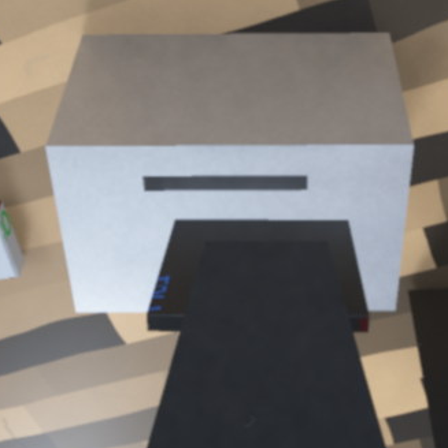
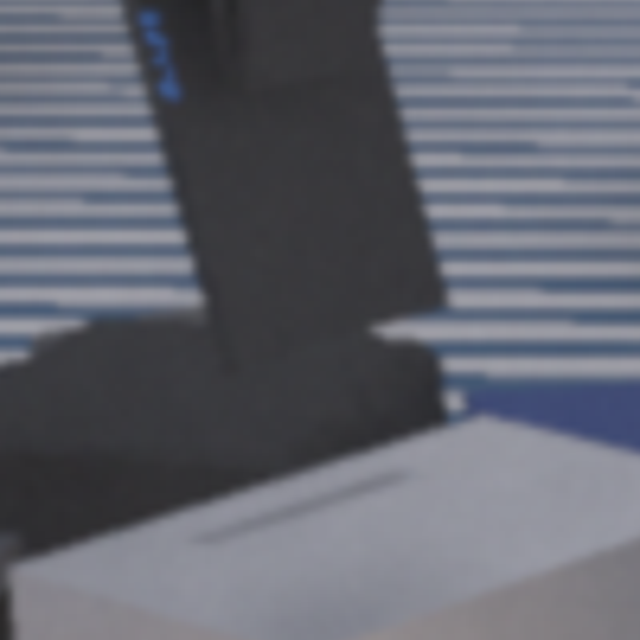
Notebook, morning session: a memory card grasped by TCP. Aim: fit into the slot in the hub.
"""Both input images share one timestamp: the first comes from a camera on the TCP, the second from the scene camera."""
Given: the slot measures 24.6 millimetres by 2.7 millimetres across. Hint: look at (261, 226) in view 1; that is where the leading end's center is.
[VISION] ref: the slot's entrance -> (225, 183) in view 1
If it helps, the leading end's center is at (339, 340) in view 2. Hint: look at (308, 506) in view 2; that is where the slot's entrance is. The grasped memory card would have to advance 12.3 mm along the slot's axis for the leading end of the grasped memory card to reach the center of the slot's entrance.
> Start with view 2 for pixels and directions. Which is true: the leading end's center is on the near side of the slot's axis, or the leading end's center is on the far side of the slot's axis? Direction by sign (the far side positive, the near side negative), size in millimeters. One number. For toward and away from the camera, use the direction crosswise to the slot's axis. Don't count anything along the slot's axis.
5

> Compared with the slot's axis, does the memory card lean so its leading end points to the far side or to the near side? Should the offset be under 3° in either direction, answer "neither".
near side

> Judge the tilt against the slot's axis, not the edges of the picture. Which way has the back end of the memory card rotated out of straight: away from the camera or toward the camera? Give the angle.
Away from the camera, 13°

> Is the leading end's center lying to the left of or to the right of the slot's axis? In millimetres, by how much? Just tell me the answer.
3 mm right

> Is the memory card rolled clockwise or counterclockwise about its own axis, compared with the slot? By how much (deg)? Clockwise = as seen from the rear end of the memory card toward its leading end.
0°

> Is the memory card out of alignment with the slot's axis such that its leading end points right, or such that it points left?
right

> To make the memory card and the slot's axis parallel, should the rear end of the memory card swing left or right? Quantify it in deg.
12° right

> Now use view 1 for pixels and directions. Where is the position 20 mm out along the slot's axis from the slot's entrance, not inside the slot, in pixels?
(220, 267)

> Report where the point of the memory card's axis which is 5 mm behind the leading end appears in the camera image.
(261, 238)

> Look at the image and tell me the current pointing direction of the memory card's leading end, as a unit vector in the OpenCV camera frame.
[0.01, -0.39, 0.92]

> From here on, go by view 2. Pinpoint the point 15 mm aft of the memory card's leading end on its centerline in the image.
(289, 153)

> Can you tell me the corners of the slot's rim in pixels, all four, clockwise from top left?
(185, 539), (403, 468), (426, 474), (208, 546)

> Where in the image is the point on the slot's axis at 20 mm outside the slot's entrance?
(295, 260)

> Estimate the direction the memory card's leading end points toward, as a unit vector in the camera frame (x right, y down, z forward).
[0.24, 0.93, 0.27]

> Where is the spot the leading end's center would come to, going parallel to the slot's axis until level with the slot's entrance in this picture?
(346, 487)

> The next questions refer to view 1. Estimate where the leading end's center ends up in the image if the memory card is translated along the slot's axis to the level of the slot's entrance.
(262, 176)
